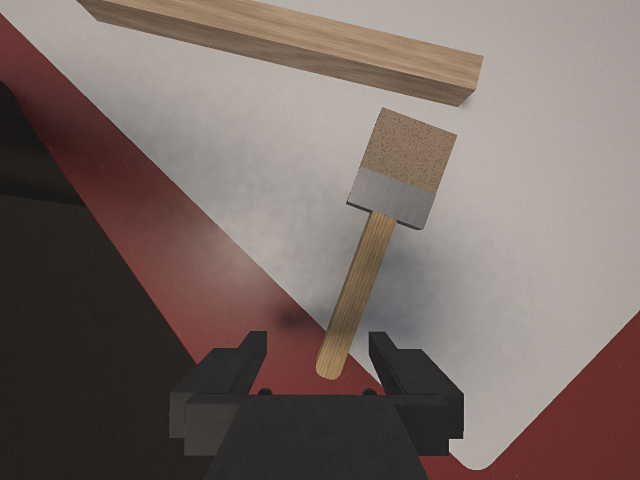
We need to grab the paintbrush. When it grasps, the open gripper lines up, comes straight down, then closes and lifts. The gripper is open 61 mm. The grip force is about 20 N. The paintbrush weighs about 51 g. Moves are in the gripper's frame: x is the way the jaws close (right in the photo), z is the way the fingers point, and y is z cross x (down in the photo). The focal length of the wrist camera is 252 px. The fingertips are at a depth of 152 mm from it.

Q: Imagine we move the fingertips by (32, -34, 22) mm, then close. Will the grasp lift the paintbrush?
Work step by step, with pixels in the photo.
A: Open fingertips: (319, 279) and (407, 280)
Their height above the table: 15 mm
Way in: clear.
Between the pads: nothing. They close 3 mm short of it.
Answer: No.

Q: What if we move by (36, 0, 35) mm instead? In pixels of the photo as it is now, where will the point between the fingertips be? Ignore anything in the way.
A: (366, 323)
